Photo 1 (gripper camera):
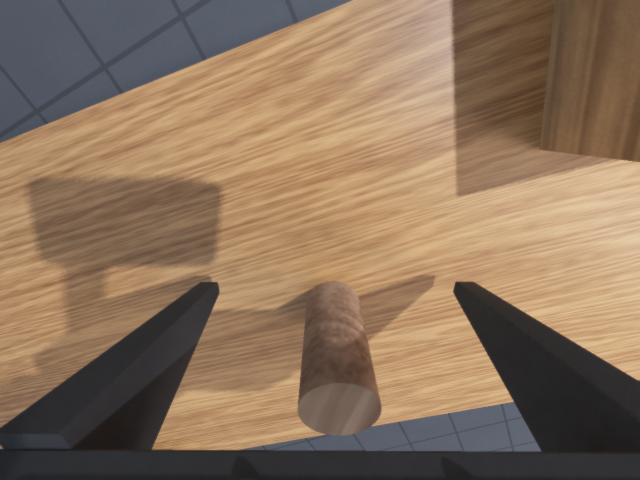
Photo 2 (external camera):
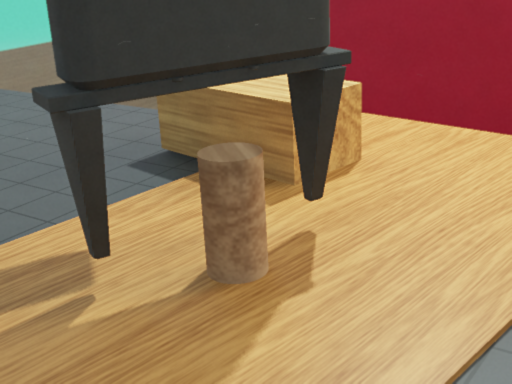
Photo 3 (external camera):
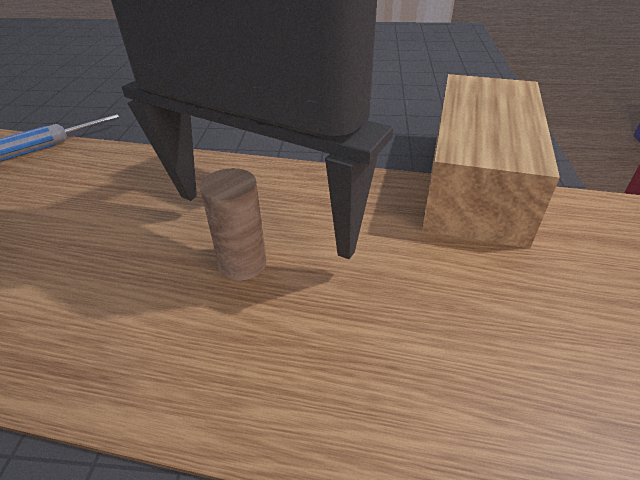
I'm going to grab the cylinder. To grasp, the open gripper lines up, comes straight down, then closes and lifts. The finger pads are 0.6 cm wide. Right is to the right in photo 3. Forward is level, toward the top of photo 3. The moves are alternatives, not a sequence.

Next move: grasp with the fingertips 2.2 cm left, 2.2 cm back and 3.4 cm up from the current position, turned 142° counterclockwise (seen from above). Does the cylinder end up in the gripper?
No.

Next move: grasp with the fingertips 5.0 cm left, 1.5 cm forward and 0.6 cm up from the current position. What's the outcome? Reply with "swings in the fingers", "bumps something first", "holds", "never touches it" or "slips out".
bumps something first

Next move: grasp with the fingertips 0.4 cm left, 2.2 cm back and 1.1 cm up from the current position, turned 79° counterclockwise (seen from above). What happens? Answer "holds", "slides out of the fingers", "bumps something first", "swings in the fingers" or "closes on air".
holds

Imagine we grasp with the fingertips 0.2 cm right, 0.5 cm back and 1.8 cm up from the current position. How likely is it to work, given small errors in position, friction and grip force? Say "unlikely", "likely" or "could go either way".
unlikely

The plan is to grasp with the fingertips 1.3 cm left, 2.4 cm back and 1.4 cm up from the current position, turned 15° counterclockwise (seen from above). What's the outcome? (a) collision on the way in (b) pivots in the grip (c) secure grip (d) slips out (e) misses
c

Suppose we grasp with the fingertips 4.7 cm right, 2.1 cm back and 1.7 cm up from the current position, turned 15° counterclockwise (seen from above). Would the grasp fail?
Yes.

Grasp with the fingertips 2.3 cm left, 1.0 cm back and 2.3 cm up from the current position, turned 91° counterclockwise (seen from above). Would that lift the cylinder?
No.

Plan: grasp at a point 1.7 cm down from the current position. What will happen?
A finger hits the table on the way in.
